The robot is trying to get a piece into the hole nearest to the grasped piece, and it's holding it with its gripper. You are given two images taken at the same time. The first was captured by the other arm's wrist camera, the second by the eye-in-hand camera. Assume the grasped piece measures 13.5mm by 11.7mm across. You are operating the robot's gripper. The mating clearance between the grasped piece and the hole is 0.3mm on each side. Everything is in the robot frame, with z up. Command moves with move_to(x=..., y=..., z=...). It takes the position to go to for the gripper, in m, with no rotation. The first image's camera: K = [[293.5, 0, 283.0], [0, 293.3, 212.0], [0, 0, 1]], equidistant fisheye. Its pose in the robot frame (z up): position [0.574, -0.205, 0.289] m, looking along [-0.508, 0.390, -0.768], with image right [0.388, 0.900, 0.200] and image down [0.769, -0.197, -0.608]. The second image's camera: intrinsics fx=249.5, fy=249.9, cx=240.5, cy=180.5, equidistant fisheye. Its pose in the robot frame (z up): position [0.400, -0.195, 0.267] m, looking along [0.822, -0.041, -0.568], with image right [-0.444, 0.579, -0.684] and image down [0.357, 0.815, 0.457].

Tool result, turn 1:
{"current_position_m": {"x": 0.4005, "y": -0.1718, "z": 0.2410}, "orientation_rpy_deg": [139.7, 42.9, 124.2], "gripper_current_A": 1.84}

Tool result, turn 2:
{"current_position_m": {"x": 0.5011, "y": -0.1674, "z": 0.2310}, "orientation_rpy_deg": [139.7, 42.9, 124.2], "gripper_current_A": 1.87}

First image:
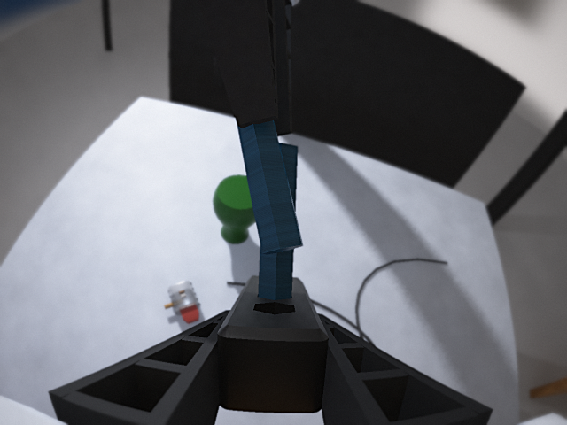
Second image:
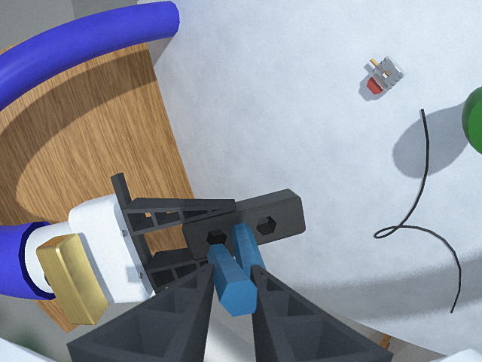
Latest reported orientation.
[139.7, 42.9, 124.2]

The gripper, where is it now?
{"x": 0.5011, "y": -0.1674, "z": 0.2310}

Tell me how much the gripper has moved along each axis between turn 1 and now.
{"x": 0.1006, "y": 0.0044, "z": -0.0100}
